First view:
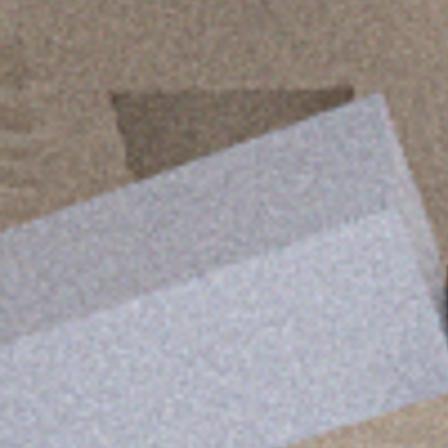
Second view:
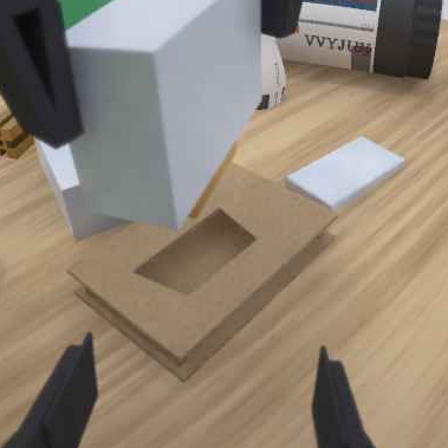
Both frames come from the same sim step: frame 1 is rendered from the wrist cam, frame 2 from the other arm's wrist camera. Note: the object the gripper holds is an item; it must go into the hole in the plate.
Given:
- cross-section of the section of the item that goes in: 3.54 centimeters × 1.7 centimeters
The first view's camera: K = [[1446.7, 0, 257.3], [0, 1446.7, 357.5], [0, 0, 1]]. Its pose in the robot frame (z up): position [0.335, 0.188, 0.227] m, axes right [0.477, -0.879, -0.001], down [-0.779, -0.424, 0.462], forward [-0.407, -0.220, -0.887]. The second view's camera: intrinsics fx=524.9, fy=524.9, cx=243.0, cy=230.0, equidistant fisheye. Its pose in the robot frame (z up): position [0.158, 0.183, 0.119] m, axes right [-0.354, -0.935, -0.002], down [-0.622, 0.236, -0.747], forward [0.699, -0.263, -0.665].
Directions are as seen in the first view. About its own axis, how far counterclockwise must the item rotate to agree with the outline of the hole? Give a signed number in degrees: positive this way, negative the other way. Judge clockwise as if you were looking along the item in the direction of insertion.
-21
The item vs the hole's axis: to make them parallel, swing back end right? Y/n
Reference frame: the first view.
Yes
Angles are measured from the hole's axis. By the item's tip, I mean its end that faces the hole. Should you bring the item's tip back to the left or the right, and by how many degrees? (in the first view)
The left, 2°
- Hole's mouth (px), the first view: (232, 149)
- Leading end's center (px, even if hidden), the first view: (212, 215)
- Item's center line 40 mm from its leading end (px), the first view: (190, 346)
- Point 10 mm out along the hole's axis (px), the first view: (231, 171)
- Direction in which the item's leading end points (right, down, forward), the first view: [0.04, -0.46, 0.89]
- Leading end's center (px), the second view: (187, 178)
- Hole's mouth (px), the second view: (200, 251)
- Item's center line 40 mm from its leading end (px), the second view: (172, 33)
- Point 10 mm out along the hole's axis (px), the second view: (198, 226)
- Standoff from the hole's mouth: 28 mm
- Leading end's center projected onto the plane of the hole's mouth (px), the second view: (194, 255)
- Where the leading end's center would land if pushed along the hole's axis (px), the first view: (217, 148)
